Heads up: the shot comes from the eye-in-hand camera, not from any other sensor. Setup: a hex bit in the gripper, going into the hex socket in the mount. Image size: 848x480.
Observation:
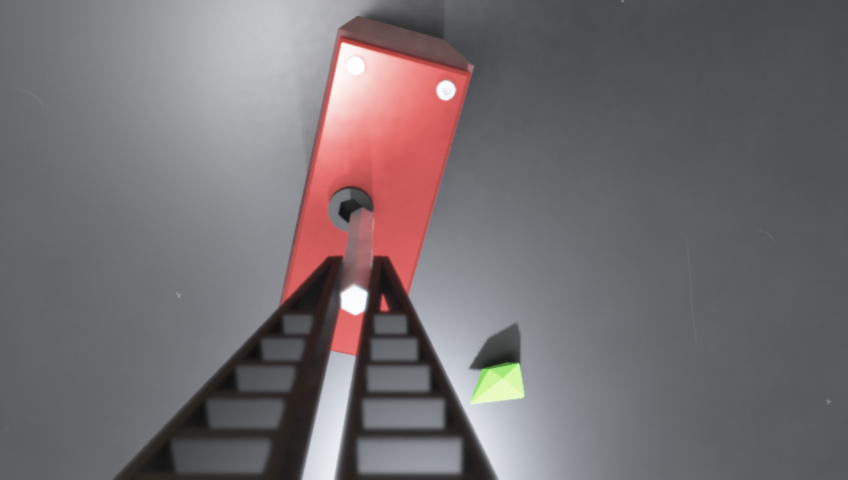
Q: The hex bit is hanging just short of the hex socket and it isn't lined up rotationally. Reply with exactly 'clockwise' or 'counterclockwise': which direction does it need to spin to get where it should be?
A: clockwise
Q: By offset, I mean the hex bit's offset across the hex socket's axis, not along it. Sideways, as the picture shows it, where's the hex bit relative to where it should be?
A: Too far right
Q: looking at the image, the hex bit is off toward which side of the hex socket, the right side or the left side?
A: the right side
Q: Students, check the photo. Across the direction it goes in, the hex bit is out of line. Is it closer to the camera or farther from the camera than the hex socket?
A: Farther
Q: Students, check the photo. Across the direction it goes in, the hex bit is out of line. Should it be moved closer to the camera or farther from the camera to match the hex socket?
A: Closer
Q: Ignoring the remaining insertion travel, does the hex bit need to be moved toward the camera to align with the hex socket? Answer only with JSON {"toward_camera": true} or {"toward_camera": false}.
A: {"toward_camera": true}
